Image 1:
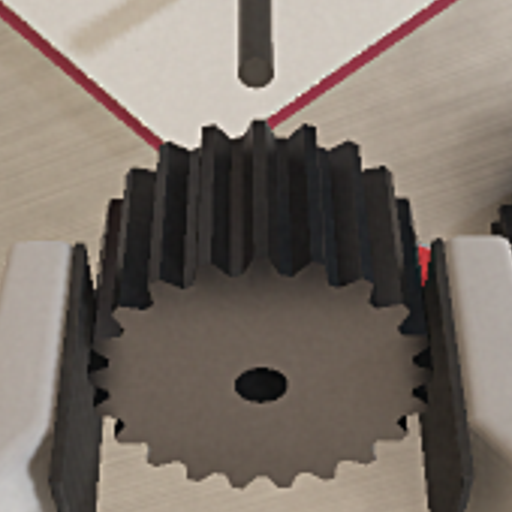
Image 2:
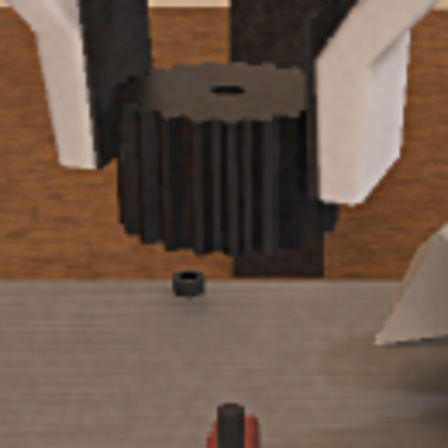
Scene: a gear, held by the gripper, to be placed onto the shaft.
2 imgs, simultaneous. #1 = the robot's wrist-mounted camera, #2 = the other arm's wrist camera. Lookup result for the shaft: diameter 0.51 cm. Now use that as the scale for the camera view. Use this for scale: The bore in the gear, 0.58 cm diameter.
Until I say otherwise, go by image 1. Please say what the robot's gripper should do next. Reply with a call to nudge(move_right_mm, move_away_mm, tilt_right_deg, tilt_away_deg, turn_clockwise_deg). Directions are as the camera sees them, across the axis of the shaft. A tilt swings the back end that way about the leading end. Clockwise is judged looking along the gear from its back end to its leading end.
nudge(-0.2, 0.2, 0, 0, 0)
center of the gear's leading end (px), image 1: (259, 246)
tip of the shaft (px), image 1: (255, 73)
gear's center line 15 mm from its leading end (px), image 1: (260, 337)
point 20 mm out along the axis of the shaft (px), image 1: (256, 163)
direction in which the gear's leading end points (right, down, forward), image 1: [-0.02, -0.73, 0.69]
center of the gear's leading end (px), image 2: (229, 218)
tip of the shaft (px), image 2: (230, 409)
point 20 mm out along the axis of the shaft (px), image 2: (229, 305)
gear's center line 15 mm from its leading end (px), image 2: (228, 132)
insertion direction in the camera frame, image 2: [-0.02, 0.88, 0.48]
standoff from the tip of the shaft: 36 mm
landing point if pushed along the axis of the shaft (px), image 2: (232, 409)
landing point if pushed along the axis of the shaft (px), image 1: (257, 72)
